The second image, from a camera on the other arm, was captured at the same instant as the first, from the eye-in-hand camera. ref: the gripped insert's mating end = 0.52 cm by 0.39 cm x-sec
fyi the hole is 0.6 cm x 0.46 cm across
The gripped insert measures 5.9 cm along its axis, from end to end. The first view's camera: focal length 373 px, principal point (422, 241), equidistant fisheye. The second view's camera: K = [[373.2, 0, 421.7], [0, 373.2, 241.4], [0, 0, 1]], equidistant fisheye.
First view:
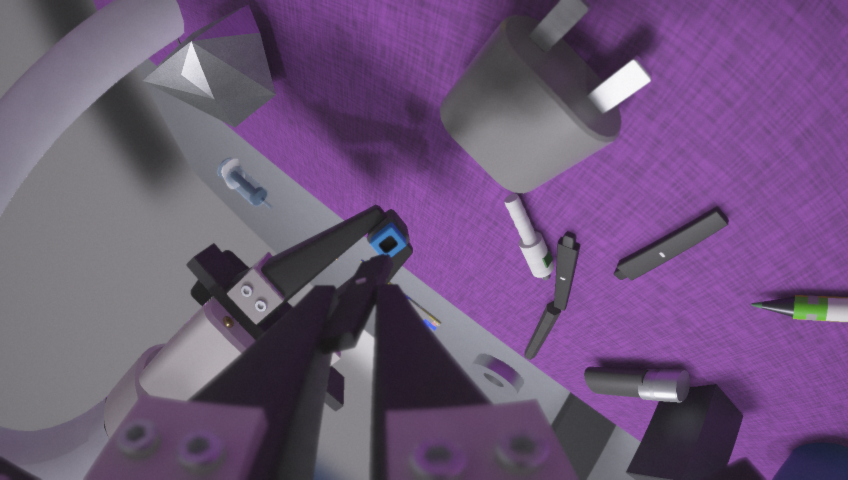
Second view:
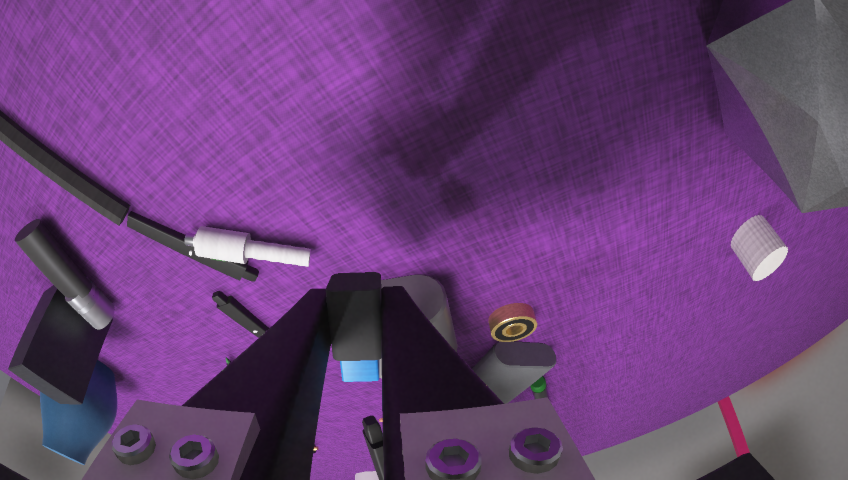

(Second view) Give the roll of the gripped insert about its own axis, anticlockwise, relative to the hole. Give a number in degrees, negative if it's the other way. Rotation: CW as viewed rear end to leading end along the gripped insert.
-20
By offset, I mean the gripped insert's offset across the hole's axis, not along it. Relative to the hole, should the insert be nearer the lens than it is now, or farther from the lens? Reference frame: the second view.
Farther
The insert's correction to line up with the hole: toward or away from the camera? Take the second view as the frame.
Away
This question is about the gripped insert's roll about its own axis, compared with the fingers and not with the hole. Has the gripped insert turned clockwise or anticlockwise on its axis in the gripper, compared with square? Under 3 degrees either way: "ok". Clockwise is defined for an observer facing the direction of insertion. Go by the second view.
anticlockwise
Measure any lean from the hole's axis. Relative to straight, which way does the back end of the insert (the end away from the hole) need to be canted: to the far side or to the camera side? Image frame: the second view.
Far side
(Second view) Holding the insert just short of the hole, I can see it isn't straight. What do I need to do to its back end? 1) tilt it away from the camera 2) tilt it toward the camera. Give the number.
1
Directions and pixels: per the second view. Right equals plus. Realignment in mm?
-0.8 mm
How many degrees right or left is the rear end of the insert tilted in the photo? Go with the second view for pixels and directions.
8° right.
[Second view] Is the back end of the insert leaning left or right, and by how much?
Right, 8°
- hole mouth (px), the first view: (388, 244)
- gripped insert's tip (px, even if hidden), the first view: (379, 260)
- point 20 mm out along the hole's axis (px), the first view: (388, 263)
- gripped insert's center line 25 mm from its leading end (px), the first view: (366, 284)
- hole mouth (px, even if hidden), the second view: (361, 371)
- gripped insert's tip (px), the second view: (370, 420)
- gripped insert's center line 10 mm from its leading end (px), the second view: (378, 447)
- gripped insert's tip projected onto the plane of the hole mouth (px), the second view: (365, 377)
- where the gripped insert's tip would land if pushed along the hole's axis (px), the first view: (380, 247)
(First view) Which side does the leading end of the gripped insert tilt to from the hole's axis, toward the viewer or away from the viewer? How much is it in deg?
5 degrees away
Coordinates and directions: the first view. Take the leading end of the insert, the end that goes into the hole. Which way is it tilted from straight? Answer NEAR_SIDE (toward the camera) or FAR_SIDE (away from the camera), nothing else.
FAR_SIDE
